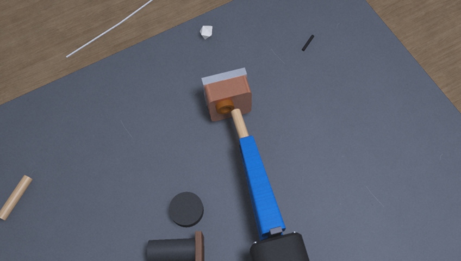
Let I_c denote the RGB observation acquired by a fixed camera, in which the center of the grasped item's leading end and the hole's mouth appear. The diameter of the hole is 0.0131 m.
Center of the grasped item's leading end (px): [235, 111]
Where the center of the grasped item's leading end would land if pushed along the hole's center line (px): [234, 108]
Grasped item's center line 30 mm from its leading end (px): [242, 133]
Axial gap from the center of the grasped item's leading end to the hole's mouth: 3.7 mm
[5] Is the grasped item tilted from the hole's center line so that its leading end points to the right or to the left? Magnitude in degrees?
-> Left, 2°
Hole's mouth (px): [225, 109]
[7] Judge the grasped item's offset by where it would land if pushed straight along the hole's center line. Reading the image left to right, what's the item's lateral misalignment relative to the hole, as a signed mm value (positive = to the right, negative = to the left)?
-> +10.7 mm
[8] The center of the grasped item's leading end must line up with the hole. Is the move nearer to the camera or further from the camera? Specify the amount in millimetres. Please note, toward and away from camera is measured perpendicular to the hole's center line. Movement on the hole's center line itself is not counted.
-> Hard to tell from this view: probably between 6.0 mm nearer and 6.0 mm further. A closer look or another angle would help.
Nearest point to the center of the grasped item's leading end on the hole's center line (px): [226, 112]
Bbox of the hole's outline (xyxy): [220, 107, 231, 112]
